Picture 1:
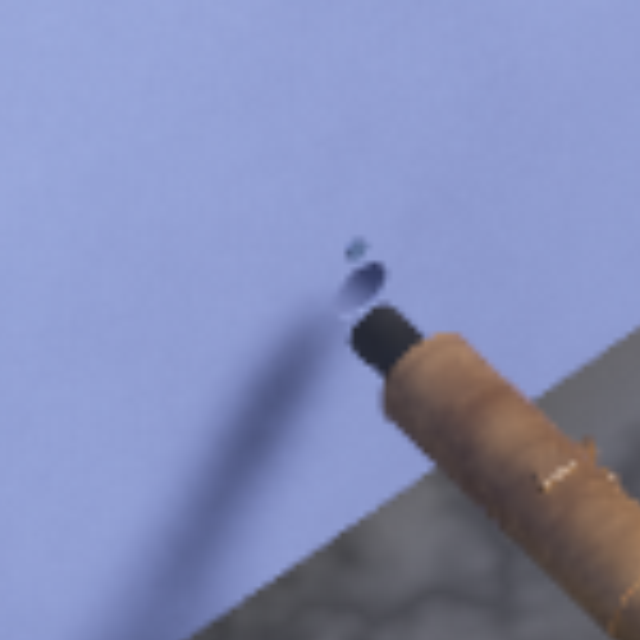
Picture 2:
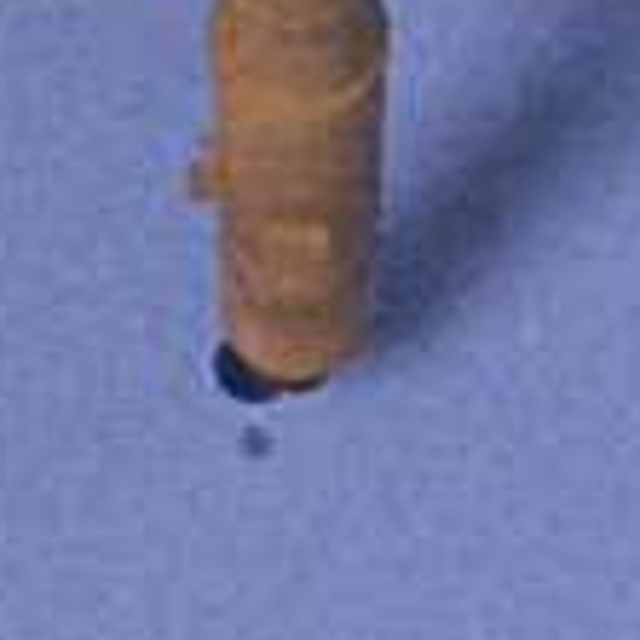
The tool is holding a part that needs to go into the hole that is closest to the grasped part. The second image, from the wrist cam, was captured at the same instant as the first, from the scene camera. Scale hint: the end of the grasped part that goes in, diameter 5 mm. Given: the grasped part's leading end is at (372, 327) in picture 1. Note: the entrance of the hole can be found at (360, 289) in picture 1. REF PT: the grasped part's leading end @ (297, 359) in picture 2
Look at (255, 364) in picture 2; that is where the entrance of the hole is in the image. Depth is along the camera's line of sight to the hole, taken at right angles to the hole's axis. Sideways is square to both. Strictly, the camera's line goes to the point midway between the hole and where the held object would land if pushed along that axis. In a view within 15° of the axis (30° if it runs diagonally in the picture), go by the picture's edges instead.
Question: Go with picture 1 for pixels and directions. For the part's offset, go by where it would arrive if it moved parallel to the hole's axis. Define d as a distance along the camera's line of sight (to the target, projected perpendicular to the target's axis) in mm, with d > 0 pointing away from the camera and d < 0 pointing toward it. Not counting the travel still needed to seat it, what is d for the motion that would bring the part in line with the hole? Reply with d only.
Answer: 3
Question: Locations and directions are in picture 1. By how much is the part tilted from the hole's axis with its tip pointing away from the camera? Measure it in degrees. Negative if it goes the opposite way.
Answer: 0
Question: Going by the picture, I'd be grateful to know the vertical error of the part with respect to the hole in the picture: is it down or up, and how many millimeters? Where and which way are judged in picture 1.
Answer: Down, 2 mm
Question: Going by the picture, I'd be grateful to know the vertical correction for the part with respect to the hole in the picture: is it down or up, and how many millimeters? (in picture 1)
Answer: Up, 2 mm
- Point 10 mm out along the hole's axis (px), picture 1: (433, 359)
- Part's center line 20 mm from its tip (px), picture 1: (521, 470)
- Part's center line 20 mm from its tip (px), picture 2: (297, 201)
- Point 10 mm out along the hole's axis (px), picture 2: (253, 292)
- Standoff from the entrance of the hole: 5 mm
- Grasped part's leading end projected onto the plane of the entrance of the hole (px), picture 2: (297, 396)
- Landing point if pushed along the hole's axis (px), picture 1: (333, 289)
